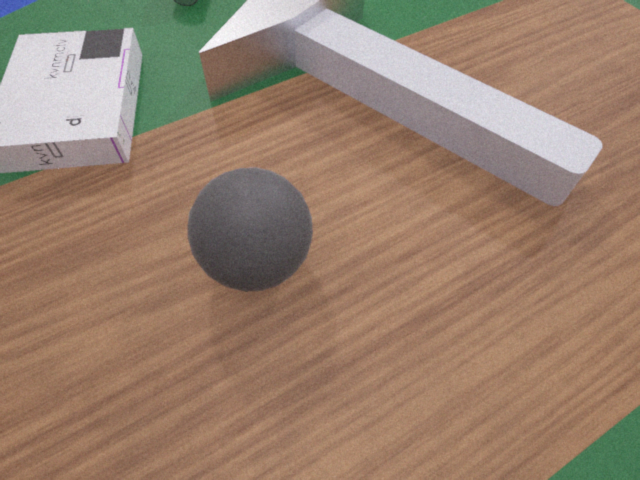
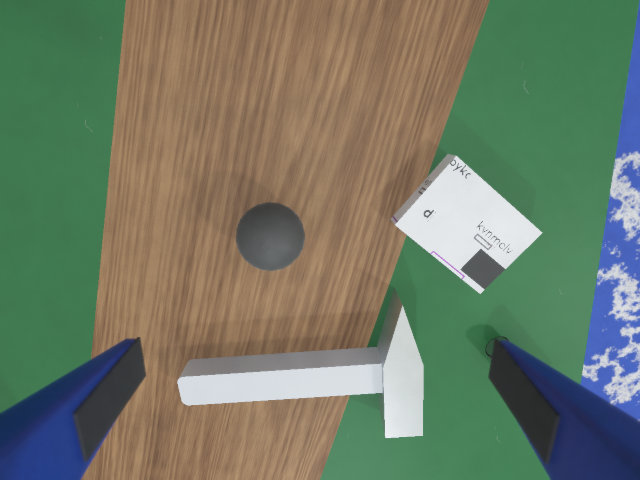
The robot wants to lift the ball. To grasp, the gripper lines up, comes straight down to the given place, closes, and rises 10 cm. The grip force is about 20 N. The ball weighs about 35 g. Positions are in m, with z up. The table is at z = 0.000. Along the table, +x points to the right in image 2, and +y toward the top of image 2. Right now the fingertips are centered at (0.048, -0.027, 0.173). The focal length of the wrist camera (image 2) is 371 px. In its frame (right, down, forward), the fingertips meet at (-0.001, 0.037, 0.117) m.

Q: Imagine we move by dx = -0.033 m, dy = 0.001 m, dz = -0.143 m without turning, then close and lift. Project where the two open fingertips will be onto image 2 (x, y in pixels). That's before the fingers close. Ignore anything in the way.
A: (189, 229) and (350, 231)

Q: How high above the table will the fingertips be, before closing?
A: 0.030 m

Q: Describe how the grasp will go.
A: It's held firmly, and lifts cleanly.
